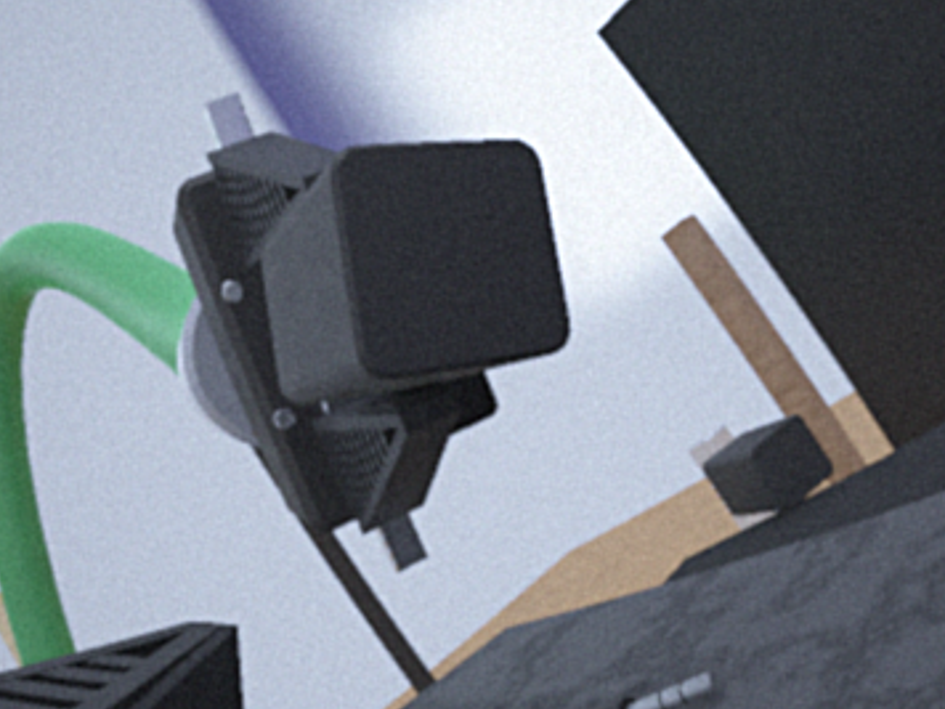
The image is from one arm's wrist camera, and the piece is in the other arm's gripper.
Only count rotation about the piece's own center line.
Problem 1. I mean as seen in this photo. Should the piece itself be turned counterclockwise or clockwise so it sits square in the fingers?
counterclockwise

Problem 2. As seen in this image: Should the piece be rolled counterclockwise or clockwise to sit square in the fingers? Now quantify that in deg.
counterclockwise, 14°
